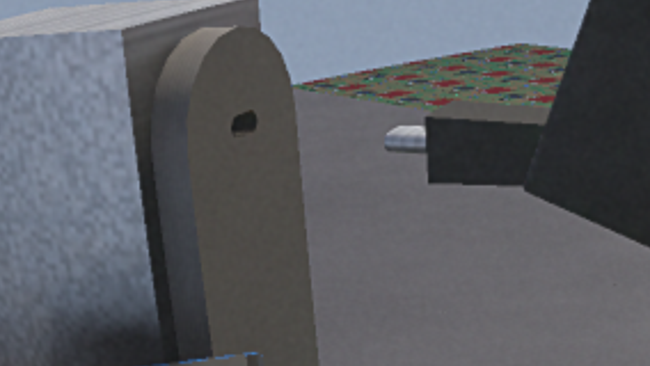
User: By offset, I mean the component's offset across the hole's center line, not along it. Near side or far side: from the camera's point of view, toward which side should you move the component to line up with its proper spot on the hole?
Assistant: Far side

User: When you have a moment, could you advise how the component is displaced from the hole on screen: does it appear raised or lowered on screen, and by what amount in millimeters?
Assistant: Lowered, 1.1 mm

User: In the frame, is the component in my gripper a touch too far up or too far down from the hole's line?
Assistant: down

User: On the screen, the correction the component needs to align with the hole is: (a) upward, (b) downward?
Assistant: (a) upward
